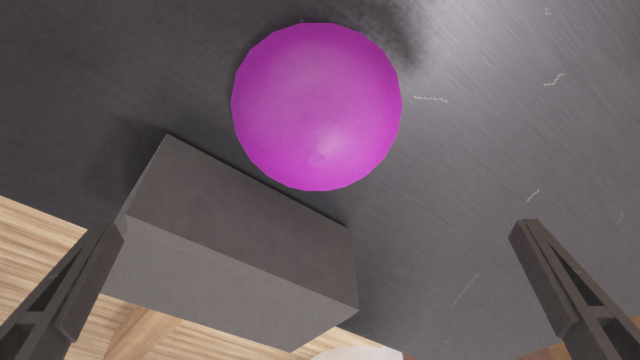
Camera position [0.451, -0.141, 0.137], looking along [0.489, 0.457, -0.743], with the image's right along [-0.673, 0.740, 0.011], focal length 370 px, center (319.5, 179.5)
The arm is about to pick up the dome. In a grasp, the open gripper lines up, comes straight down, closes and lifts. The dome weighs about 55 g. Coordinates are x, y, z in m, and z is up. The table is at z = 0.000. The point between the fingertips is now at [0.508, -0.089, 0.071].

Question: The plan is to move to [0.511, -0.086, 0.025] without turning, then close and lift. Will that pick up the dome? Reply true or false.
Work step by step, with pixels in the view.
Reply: Open fingertips: [175, 143] and [459, 141]
Their height above the table: 0.025 m
Way in: clear.
The fingers overlap it by 0.011 m from their tips.
They meet a corner or a slope.
That's too steep for friction to hold.
Answer: false

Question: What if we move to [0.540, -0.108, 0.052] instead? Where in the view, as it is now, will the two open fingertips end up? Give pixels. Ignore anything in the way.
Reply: [47, 207] and [371, 205]

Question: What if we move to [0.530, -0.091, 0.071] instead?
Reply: [84, 264] and [440, 261]
